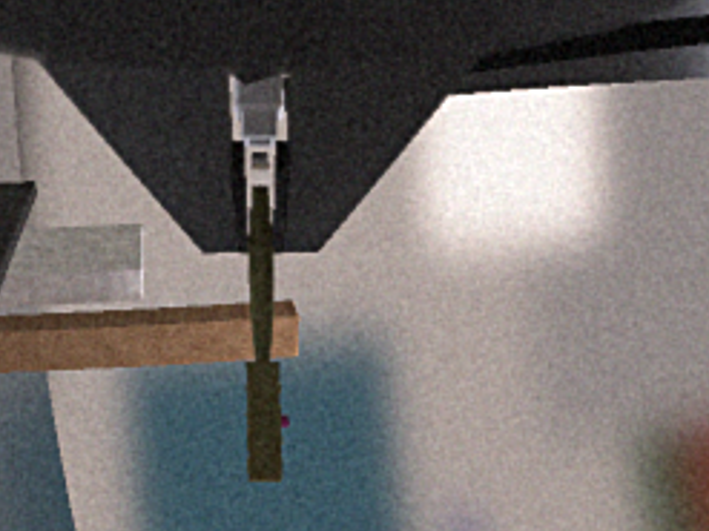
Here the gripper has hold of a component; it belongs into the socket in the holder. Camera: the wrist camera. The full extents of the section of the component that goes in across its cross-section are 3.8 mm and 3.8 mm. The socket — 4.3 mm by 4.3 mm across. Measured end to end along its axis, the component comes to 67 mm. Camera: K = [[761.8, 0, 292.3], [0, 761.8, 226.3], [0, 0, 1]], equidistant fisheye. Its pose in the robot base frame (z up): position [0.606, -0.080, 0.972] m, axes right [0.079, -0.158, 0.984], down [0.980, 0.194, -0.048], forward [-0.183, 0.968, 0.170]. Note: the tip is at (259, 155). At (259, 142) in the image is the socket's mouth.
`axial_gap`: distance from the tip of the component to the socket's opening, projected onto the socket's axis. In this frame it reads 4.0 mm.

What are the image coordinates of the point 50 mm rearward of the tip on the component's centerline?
(263, 389)

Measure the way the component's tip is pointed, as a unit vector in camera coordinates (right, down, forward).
[-0.03, -0.92, 0.39]

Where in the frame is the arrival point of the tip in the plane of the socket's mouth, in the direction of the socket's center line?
(259, 137)

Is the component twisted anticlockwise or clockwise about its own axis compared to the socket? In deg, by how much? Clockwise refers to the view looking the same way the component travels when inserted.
Can't tell exactly from this view: somewhere between 64 degrees clockwise and 11 degrees anticlockwise. I'd look again from closer, or from another side.

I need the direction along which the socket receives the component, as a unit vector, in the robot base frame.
[-1.00, 0.00, 0.06]

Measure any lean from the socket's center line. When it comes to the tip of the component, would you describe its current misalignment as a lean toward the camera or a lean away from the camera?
Away

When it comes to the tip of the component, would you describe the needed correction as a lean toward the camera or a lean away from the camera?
Toward

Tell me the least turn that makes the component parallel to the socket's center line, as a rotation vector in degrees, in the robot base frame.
[1, -1, 12]

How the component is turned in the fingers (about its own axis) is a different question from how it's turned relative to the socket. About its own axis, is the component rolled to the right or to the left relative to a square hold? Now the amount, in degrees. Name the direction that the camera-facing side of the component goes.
Hard to tell from this view: somewhere between 43 degrees left and 31 degrees right. I'd look again from closer, or from another side.

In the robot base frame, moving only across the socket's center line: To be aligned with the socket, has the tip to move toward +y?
yes

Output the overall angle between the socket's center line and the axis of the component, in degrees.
12 degrees
